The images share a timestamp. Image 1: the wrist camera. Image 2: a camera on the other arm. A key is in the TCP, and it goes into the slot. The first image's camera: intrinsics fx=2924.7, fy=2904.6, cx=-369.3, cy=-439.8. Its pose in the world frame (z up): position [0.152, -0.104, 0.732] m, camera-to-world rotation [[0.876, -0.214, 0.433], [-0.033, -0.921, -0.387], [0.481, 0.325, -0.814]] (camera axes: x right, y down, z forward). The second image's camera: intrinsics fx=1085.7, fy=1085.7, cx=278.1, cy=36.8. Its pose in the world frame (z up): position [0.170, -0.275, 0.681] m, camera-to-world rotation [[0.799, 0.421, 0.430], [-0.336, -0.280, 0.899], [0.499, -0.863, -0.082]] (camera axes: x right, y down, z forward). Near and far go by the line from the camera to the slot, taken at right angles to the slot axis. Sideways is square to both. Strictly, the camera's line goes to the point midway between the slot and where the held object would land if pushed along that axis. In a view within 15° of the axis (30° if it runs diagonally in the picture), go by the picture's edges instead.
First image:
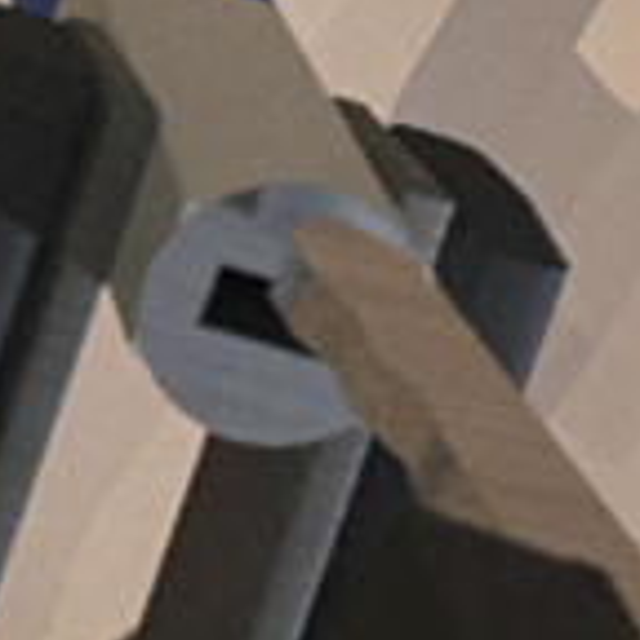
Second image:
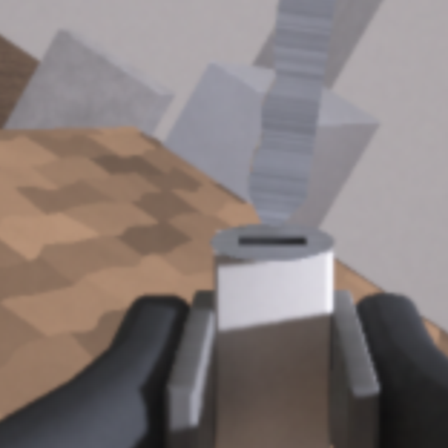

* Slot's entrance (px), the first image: [281, 315]
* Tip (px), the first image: [314, 243]
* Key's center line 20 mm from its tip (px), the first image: [512, 518]
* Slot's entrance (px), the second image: [272, 241]
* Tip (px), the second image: [270, 220]
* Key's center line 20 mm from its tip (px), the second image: [298, 29]
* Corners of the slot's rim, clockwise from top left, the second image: [238, 236], [306, 236], [307, 246], [237, 246]
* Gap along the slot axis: 0.9 mm
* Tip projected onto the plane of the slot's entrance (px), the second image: [270, 229]
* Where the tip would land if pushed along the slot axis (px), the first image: [309, 233]

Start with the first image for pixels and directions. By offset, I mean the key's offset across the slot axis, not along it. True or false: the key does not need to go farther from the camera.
False

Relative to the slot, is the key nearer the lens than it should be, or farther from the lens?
Nearer

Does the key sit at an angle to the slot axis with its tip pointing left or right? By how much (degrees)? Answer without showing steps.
Left, 6°

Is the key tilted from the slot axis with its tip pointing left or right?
Left

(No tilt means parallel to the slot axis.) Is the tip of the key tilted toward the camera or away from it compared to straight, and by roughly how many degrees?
Toward the camera, 6°

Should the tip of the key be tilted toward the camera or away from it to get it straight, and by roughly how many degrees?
Away from the camera, 6°

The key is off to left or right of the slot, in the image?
Right

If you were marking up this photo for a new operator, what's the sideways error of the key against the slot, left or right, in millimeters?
Right, 2.6 mm
